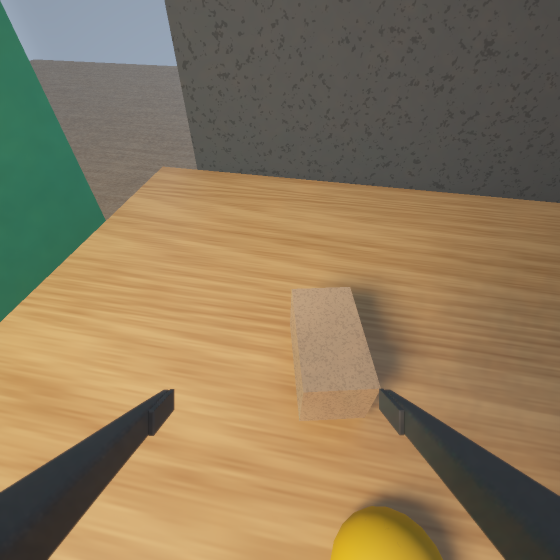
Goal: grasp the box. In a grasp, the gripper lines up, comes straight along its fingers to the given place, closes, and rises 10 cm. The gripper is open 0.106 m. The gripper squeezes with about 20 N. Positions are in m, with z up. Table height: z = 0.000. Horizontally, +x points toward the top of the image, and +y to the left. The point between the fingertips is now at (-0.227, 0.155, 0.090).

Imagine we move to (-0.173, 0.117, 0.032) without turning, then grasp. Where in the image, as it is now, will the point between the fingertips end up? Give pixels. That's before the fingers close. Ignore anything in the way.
(326, 361)

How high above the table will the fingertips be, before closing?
0.032 m

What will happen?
It's held firmly, and lifts cleanly.

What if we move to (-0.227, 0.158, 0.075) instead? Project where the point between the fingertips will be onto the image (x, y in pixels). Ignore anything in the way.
(272, 410)

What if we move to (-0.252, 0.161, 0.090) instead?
(265, 450)
